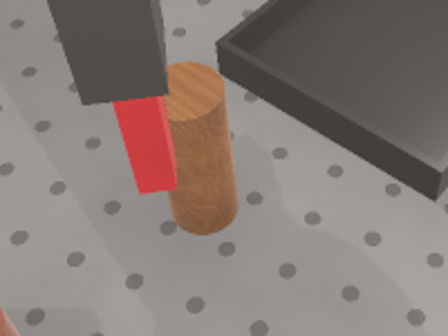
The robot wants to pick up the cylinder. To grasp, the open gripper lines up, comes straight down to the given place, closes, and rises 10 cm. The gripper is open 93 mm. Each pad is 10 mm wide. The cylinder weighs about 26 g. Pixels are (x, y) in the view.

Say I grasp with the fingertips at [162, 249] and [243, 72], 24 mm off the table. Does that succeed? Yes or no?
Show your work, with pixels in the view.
Way in: clear.
The fingers overlap it by 46 mm from their tips.
Width at the pads: 27 mm
Once gripped, the pads press on it head-on.
Weight: about 26 g
Center of mass: [195, 153], 0 mm horizontally from the middle of where it's gripped
The pads can hold that.
Answer: Yes
